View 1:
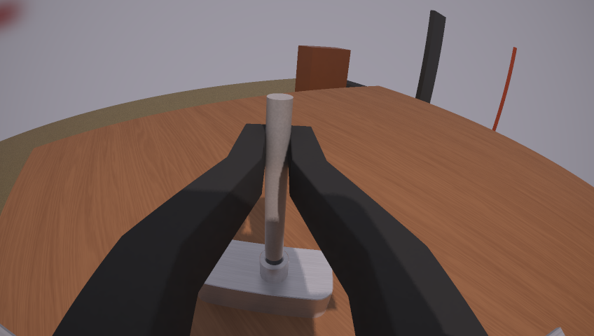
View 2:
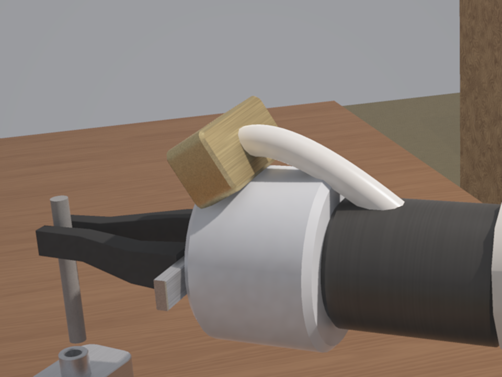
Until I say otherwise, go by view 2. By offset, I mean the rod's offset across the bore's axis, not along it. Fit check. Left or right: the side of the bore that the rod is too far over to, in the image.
Right
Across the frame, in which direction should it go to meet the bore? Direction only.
left
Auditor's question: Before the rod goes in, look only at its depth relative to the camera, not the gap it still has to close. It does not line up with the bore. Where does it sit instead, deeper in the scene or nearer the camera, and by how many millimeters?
Nearer the camera, 3 mm
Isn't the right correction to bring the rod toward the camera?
No
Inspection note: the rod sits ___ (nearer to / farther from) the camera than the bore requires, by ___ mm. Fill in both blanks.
Nearer to, 3 mm
